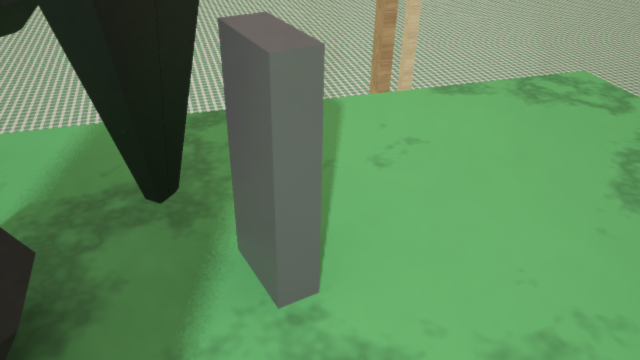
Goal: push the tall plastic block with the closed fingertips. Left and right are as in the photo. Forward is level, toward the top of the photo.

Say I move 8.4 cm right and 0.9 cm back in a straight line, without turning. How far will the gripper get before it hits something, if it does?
About 3.4 cm
